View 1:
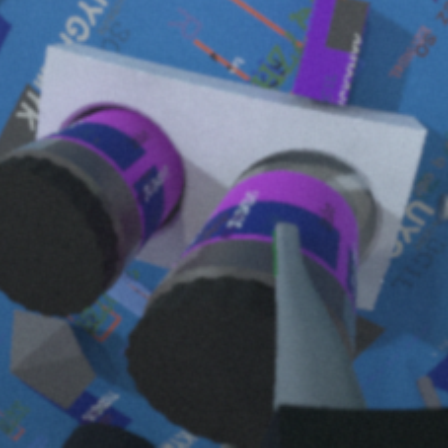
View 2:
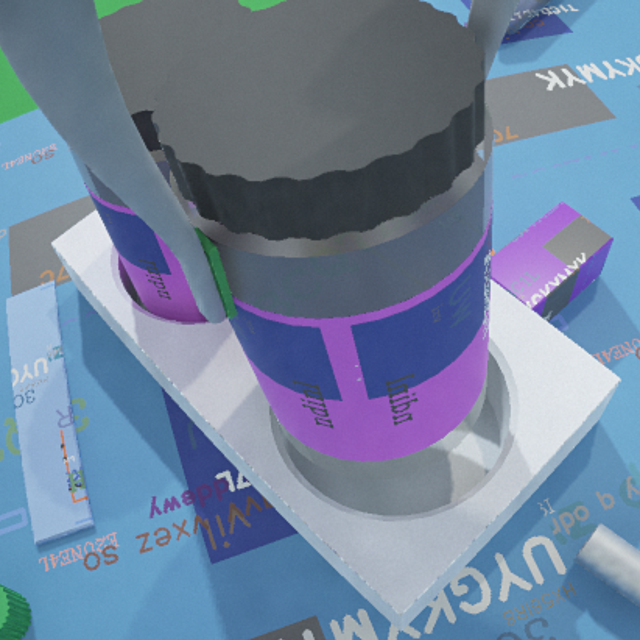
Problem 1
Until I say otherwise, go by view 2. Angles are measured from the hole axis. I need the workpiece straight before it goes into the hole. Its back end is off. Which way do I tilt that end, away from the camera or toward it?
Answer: Toward the camera.
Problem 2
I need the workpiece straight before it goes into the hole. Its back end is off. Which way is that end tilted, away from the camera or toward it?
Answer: Away from the camera.
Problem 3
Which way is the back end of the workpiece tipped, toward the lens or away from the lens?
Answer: Away from the lens
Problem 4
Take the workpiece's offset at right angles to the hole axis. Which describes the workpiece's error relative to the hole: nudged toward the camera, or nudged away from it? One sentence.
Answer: It's nudged away from the camera.
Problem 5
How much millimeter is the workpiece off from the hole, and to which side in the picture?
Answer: 3.8 mm to the left
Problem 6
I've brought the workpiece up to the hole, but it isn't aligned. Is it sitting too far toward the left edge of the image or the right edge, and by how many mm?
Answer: The left edge, 3.8 mm
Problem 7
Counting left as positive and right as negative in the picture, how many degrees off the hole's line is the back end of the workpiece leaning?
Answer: 4.7°
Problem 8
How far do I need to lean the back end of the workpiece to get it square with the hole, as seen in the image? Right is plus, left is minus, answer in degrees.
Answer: 4.7°
